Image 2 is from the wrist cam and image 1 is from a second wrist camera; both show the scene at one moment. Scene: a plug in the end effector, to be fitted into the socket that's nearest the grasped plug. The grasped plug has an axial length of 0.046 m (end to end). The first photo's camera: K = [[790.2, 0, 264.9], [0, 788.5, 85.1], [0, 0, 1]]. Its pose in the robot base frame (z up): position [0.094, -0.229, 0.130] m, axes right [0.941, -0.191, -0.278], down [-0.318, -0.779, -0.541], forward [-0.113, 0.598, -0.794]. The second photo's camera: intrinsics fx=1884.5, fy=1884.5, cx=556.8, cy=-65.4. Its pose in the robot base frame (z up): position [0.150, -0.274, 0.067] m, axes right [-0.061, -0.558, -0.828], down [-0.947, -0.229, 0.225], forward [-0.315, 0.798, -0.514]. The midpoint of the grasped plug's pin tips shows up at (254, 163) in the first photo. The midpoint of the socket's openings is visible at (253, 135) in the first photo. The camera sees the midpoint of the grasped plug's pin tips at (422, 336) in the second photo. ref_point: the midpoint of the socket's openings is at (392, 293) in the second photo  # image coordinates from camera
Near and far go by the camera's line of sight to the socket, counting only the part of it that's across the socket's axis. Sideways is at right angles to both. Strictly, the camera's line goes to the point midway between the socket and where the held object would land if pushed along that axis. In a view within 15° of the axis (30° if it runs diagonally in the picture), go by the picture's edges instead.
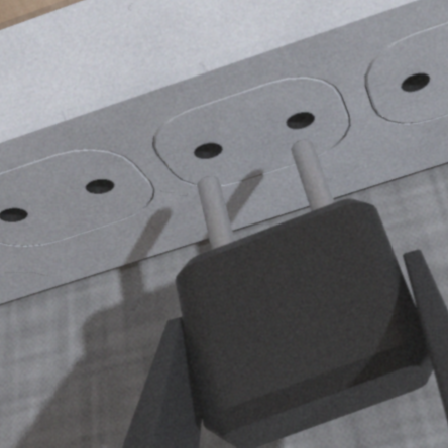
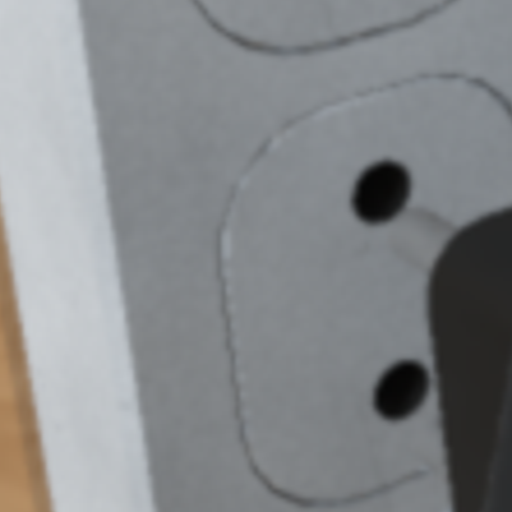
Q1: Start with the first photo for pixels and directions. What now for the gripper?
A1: Tilt the plug's back end 4° to the left, pivoting on its tip. Move the plug 1 mm to the right and 1 mm further from the camera. Then slide it straight in.

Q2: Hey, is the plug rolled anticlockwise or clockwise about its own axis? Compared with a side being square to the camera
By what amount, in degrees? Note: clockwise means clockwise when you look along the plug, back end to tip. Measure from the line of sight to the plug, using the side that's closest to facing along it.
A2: anticlockwise, 8°

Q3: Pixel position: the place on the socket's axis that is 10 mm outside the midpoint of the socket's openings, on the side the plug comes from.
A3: (263, 179)

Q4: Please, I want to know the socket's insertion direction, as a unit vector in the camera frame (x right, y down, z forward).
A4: [-0.19, -0.78, 0.60]

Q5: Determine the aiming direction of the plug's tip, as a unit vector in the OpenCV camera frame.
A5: [-0.25, -0.75, 0.62]

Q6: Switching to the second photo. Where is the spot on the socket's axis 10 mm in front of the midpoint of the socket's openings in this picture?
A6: (452, 340)

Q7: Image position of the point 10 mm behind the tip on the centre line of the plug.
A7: (483, 380)

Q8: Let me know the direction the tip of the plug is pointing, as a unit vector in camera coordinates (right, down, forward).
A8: [-0.54, -0.17, 0.83]

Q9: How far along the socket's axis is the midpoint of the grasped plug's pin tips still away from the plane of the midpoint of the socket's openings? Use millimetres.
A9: 6 mm

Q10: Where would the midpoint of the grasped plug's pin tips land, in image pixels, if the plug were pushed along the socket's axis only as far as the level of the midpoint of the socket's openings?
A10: (384, 306)

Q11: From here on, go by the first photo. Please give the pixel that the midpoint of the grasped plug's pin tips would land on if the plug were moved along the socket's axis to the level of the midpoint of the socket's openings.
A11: (248, 135)

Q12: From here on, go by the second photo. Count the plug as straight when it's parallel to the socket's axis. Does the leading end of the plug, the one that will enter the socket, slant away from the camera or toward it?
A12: away

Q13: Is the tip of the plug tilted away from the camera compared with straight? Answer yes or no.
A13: yes
